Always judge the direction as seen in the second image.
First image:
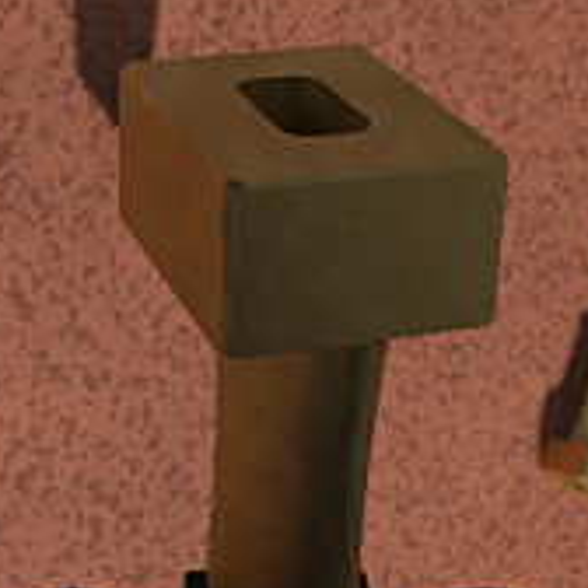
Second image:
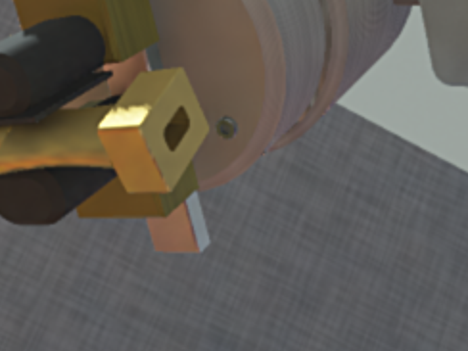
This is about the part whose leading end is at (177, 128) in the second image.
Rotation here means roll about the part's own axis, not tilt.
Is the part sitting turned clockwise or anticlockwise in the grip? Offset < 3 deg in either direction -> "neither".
anticlockwise

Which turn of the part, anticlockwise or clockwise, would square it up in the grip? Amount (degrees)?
15.3 deg clockwise
